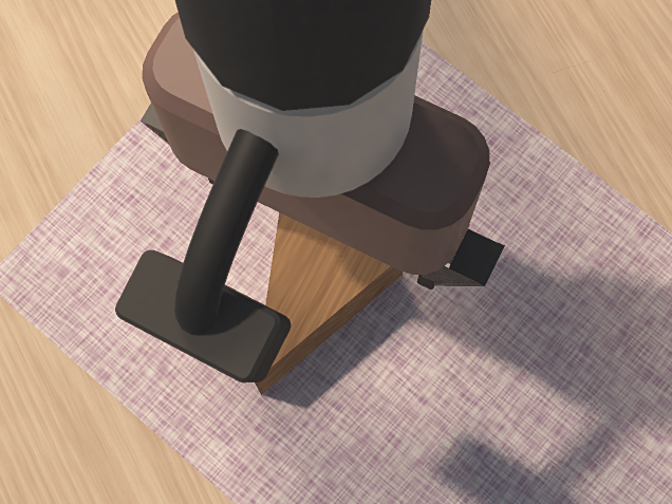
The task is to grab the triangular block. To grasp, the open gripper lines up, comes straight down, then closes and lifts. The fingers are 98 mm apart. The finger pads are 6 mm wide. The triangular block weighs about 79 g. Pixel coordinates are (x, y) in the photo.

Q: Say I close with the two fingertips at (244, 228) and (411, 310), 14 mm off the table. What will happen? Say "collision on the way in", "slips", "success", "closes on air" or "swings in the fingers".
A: success
